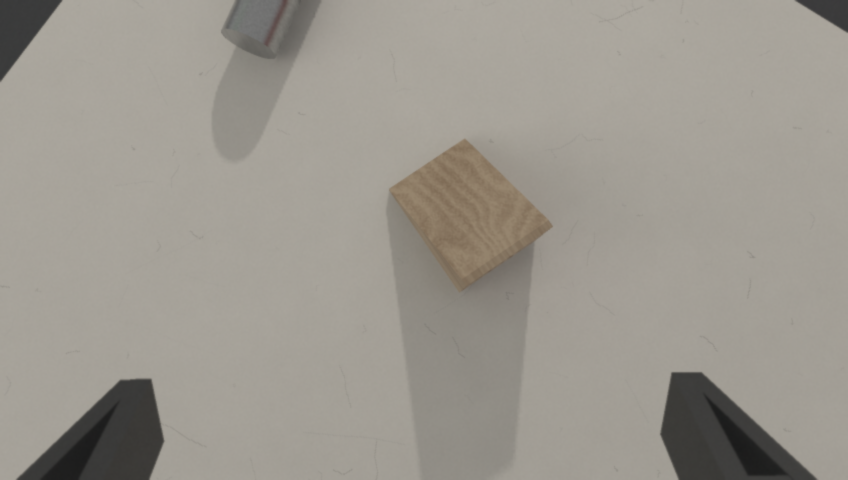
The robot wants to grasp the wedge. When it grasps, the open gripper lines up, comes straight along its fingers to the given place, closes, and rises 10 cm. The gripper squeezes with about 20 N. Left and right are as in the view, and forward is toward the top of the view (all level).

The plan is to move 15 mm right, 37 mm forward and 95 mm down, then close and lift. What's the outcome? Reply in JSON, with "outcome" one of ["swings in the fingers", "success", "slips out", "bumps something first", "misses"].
{"outcome": "success"}
